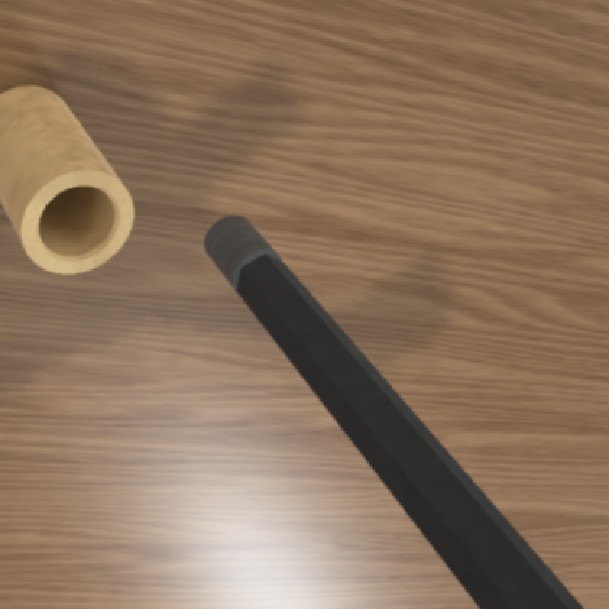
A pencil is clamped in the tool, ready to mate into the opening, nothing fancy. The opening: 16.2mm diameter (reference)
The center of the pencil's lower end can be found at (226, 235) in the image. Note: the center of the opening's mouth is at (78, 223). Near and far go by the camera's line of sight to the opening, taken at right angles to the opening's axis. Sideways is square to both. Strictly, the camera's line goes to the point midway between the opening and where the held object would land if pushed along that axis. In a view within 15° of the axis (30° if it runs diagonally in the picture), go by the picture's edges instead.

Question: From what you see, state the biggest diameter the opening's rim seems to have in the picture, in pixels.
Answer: 81
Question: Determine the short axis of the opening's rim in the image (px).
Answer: 66
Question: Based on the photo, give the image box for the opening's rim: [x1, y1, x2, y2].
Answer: [39, 187, 116, 258]
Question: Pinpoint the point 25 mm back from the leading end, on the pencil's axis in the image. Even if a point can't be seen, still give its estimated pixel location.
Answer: (286, 309)
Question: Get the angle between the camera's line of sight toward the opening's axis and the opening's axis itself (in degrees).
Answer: 35
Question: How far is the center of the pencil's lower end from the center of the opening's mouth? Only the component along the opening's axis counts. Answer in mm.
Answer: 18.4 mm
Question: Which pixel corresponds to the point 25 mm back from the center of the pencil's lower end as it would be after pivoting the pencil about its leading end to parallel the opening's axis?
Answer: (286, 309)
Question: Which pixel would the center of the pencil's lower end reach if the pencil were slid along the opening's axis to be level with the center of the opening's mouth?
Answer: (188, 189)
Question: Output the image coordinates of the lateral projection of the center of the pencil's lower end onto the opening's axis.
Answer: (107, 272)
